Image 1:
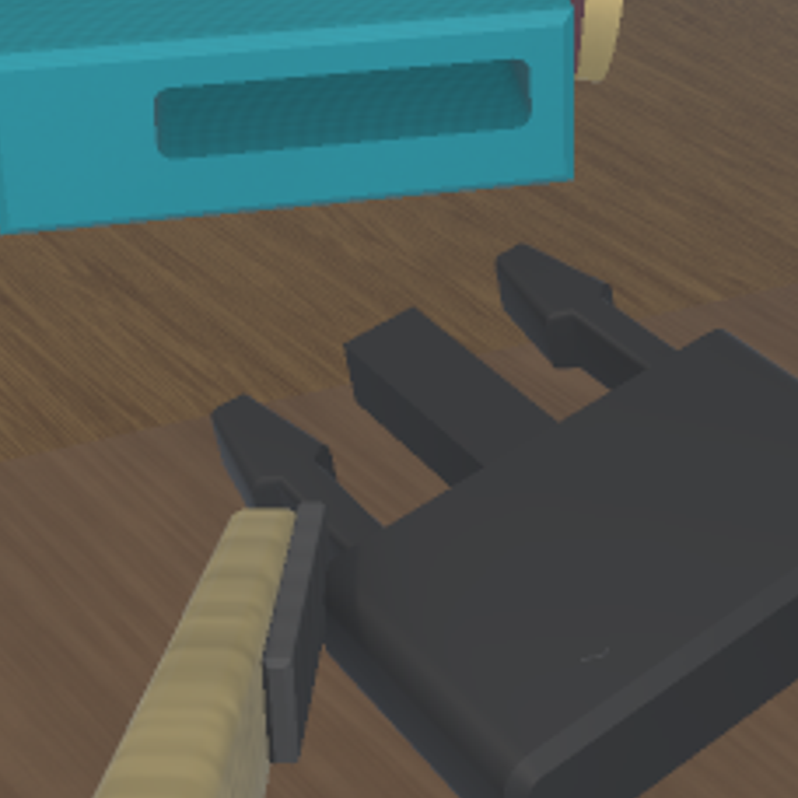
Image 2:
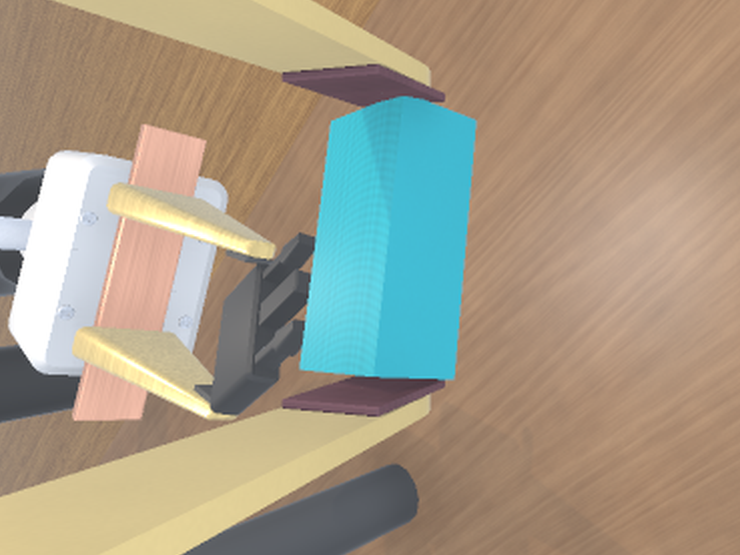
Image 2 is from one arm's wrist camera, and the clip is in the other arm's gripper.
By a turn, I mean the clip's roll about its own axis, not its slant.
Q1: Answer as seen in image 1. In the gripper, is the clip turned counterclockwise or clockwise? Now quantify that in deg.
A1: counterclockwise, 9°
